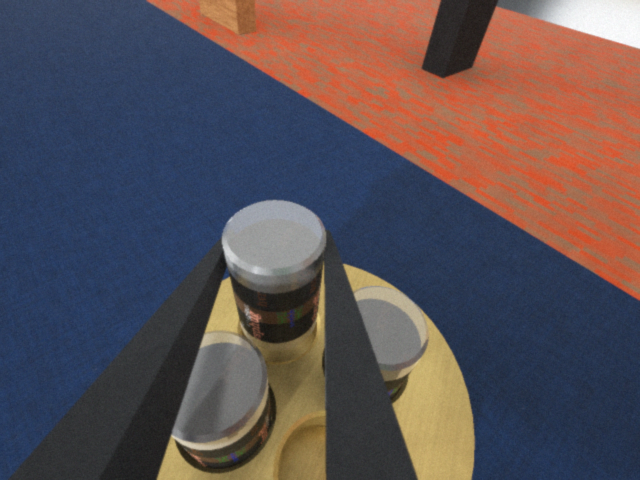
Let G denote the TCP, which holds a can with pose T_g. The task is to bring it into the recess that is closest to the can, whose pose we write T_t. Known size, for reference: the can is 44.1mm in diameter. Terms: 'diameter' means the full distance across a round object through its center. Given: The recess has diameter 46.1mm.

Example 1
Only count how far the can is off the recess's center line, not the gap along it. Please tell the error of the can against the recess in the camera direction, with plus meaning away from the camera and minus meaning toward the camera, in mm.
-1.2 mm
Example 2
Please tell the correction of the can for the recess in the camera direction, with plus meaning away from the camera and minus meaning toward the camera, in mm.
+1.2 mm
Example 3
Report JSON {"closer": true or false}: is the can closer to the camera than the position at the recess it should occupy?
{"closer": true}
